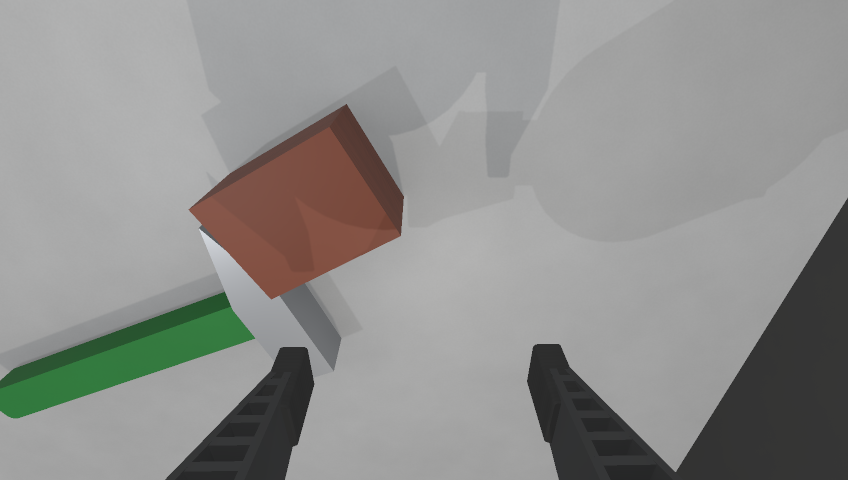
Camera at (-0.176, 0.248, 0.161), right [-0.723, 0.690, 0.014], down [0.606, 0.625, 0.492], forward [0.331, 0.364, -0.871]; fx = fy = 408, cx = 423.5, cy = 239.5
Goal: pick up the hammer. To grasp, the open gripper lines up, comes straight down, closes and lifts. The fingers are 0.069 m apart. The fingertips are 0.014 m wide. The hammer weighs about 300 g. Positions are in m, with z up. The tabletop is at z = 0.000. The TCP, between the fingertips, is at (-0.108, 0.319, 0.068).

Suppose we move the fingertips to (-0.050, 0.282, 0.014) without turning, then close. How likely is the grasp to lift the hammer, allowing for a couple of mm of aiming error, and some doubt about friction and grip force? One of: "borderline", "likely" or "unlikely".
likely

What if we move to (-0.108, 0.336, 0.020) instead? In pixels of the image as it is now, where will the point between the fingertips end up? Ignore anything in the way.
(446, 301)

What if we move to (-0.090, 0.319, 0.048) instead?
(385, 348)

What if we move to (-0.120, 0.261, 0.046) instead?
(315, 190)

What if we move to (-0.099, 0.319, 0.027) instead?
(404, 299)

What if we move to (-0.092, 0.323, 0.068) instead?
(393, 394)

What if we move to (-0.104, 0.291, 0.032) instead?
(360, 258)

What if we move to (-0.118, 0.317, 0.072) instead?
(438, 356)
